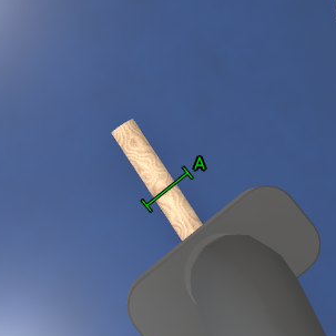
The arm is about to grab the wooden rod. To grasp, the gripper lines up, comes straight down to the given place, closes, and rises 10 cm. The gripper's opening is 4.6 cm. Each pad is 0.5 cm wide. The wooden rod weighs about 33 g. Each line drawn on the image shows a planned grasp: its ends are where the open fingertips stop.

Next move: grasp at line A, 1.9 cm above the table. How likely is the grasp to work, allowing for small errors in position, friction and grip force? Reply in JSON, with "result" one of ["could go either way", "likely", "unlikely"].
{"result": "unlikely"}
